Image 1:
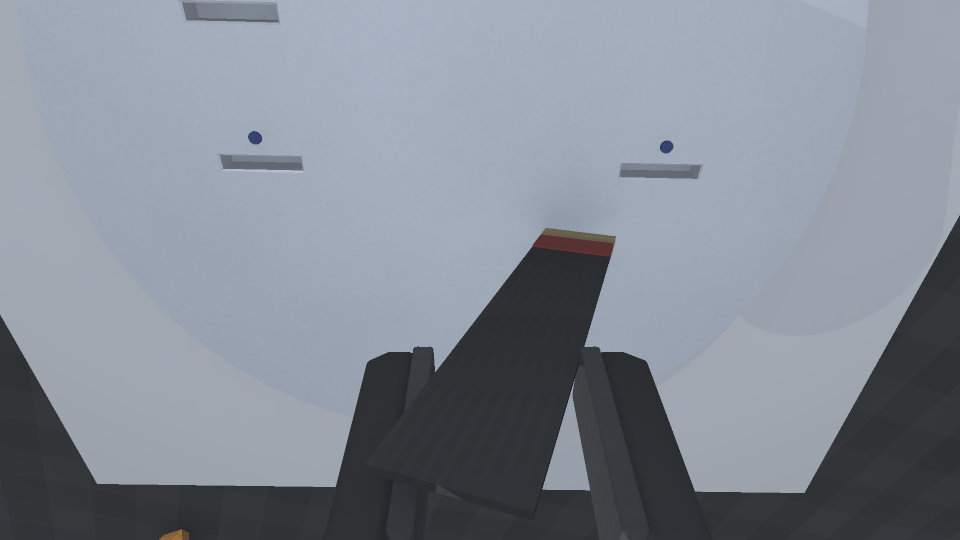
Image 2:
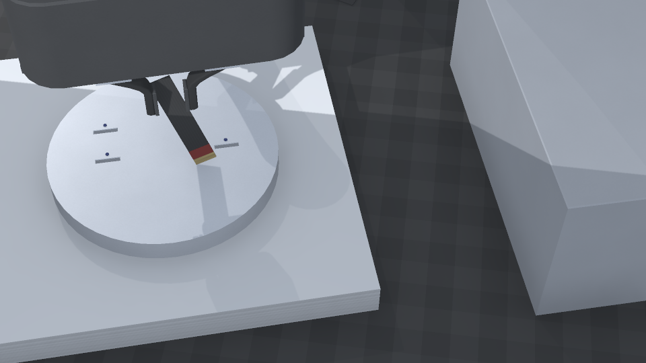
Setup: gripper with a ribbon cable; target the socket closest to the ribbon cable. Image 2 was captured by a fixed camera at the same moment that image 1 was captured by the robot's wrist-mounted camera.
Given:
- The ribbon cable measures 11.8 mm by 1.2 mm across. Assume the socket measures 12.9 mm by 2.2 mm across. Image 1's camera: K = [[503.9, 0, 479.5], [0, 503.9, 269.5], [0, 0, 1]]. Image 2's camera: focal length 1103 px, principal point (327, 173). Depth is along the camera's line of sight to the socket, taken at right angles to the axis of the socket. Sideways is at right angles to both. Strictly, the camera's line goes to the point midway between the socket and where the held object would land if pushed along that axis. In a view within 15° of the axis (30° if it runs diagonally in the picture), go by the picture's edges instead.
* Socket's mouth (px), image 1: (660, 172)
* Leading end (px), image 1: (579, 235)
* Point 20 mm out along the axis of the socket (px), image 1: (708, 226)
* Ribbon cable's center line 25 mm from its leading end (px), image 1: (550, 291)
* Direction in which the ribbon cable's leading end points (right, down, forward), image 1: [0.32, -0.34, 0.88]
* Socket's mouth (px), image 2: (226, 145)
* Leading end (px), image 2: (206, 160)
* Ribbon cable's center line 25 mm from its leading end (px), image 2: (187, 127)
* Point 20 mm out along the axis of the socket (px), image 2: (224, 120)
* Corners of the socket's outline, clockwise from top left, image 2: (214, 145), (237, 142), (238, 145), (215, 148)
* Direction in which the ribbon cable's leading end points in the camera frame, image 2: [0.33, 0.67, 0.66]
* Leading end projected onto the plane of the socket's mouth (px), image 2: (206, 162)
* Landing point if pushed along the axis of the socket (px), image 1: (577, 229)

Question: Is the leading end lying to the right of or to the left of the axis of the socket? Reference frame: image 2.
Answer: Left

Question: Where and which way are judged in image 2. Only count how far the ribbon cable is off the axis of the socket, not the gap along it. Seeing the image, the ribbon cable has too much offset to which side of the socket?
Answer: The left

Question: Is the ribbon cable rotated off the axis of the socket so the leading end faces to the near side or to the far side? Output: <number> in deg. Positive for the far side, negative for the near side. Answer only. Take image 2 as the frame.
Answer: -8

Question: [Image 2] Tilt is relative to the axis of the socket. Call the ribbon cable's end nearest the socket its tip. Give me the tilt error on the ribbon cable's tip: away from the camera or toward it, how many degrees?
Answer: Toward the camera, 8°

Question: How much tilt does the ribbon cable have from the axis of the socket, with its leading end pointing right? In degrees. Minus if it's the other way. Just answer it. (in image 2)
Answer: 20

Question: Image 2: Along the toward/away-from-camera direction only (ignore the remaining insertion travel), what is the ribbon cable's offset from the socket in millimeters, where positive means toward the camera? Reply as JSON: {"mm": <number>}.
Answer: {"mm": 11.3}

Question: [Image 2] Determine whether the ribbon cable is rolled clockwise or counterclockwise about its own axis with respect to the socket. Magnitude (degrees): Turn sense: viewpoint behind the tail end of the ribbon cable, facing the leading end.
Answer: 1° counterclockwise

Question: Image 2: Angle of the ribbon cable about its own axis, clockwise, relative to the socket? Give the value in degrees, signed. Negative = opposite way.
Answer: -1

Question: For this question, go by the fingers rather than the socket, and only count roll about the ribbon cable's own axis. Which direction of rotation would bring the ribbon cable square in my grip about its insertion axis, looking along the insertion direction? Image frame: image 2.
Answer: Counterclockwise

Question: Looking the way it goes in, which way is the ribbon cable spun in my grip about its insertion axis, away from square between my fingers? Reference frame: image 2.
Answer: Clockwise

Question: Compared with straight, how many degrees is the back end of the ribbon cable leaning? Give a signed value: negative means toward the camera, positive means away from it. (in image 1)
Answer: -19°

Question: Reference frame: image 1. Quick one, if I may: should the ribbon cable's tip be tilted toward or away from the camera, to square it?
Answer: Toward

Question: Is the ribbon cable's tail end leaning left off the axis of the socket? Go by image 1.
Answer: Yes

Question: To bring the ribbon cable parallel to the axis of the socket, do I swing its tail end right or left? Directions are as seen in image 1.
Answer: Right
